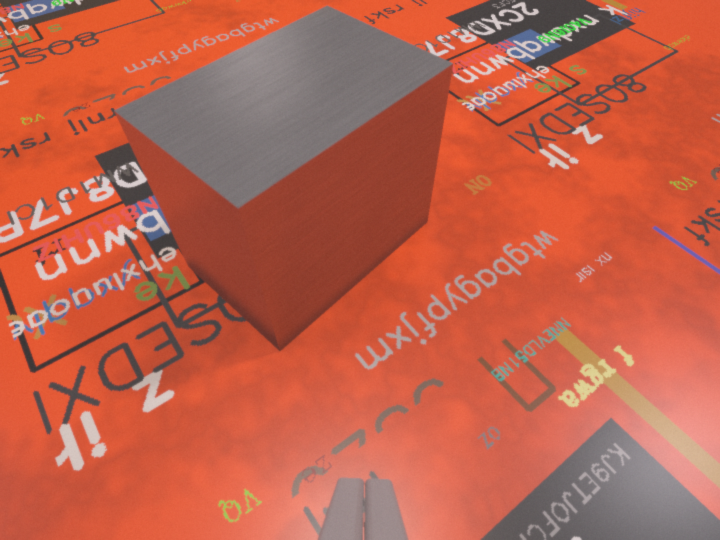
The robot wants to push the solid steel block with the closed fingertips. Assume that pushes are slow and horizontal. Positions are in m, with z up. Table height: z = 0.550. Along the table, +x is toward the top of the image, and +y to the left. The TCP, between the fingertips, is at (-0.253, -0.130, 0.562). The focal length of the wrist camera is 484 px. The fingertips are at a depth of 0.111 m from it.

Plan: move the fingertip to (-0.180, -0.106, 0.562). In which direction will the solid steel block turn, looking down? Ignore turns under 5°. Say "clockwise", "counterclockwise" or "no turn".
clockwise

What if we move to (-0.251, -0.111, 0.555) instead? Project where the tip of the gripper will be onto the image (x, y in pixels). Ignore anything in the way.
(288, 496)

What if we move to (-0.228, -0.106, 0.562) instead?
(273, 393)

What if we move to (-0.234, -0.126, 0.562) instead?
(348, 416)

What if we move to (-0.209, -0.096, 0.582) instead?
(231, 293)
